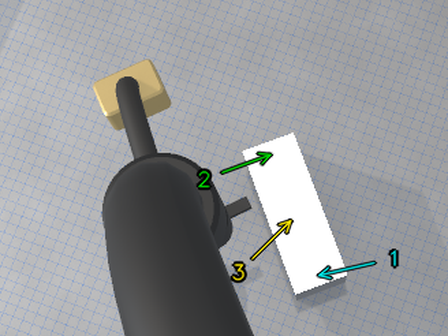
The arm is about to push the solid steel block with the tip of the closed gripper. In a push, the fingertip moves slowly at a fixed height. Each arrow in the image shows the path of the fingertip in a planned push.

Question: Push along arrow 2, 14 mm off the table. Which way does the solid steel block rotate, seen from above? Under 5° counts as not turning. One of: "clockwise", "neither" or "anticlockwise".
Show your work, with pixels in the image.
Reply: The push goes from (221, 172) to (270, 154).
In the image, it goes mostly right.
The center of mass is at (294, 218).
The push's line passes above the center of mass.
Pushing right, above the center of mass, turns it clockwise.
Answer: clockwise
